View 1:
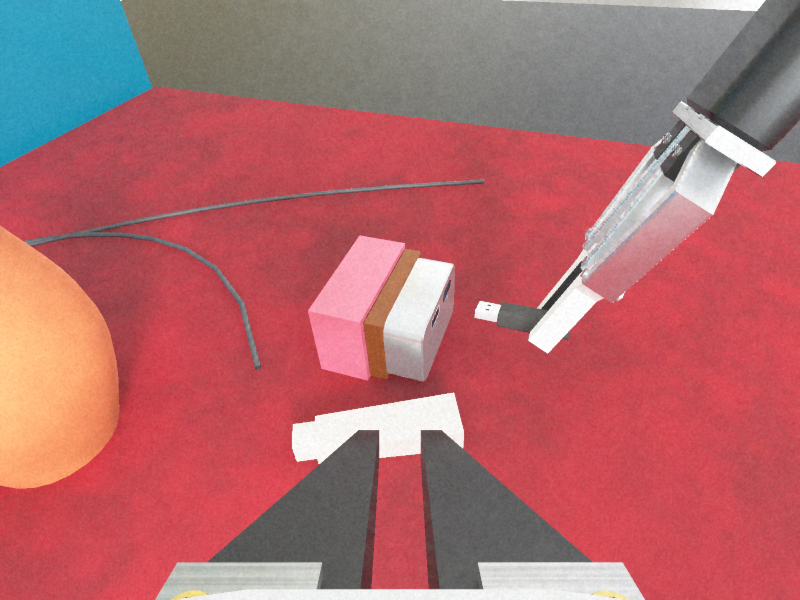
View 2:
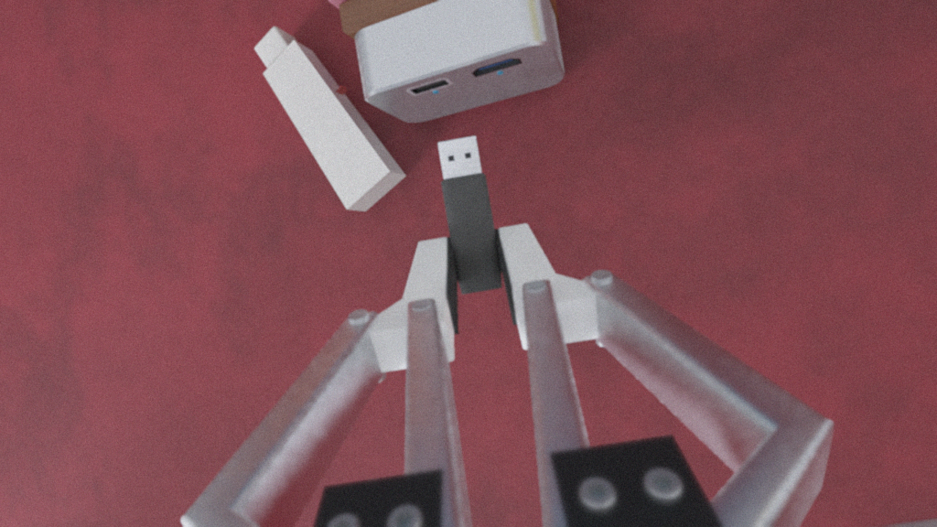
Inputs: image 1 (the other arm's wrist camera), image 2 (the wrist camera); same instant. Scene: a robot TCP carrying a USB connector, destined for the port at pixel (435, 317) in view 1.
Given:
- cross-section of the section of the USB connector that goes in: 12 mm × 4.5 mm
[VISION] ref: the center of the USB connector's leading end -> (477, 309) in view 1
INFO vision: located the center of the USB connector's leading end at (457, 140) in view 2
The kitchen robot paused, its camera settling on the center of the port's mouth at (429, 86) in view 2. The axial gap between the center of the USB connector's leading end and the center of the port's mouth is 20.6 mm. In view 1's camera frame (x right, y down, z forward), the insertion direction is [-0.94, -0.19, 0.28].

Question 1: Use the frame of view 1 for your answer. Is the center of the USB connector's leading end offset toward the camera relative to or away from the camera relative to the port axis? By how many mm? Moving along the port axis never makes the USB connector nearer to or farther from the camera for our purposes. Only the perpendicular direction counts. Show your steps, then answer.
View 1: tip at (477, 309), port at (435, 317)
View 2: tip at (457, 140), port at (429, 86)
Let g be the gap along the axis, d the offset away from view 1's camera, and s the offset downward in view 1
s ≈ -8.6 mm
In view 1 it looks 20.6 mm out along the axis: 0.98 g + 0.2 d = 20.6
In view 2 it looks 5.7 mm across the axis (right is positive): 0.91 d - 0.42 s = 5.7
Solving: g = 20.6 mm, d = 2.3 mm
=> away, 2.3 mm
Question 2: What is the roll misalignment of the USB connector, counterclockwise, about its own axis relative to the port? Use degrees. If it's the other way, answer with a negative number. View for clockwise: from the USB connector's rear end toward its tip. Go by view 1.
-16
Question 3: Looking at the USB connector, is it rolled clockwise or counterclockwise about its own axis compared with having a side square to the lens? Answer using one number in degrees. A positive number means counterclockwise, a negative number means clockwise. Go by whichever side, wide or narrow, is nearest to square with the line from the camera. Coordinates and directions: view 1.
28
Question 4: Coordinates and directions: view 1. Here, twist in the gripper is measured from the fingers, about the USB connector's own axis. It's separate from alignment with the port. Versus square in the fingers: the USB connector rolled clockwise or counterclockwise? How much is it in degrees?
0°
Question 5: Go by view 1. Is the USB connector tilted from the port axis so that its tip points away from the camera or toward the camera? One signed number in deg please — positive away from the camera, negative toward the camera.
0
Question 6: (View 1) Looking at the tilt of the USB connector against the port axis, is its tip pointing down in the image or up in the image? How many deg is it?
0°
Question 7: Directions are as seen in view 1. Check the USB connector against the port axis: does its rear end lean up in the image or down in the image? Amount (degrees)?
0°
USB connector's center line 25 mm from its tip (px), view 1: (524, 318)
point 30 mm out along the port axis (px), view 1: (490, 328)
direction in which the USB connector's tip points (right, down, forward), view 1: [-0.94, -0.19, 0.28]
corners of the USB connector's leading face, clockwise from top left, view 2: (437, 142), (475, 135), (476, 139), (439, 145)
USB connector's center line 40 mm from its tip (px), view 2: (477, 266)
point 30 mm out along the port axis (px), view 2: (444, 177)
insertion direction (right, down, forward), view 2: [-0.16, -0.99, 0.00]
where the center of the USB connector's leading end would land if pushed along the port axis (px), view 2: (446, 76)
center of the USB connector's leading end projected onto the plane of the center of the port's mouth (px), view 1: (439, 301)
